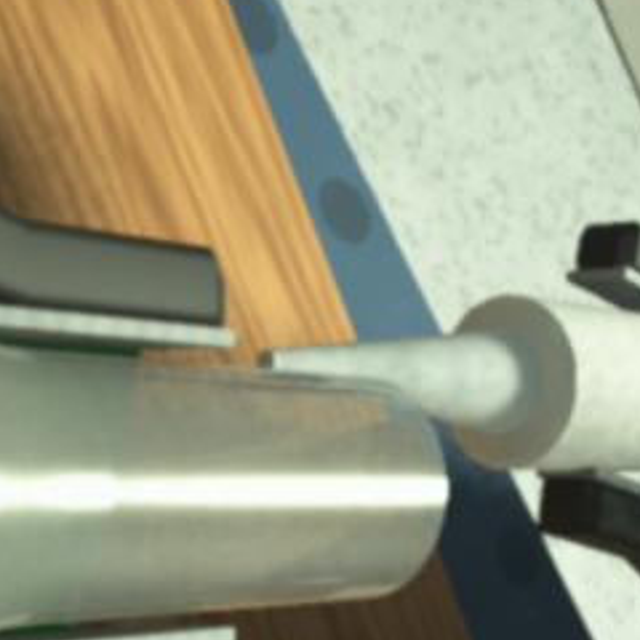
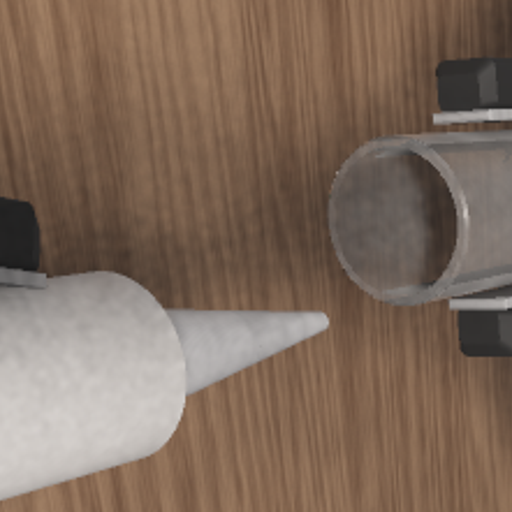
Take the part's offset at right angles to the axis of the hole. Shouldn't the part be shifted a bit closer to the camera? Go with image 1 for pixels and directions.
Yes

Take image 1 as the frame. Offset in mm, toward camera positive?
-13.0 mm

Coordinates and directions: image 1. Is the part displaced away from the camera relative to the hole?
Yes

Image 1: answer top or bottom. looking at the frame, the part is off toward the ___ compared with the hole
top

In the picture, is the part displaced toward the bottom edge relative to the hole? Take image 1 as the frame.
No

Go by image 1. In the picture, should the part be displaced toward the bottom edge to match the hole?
Yes
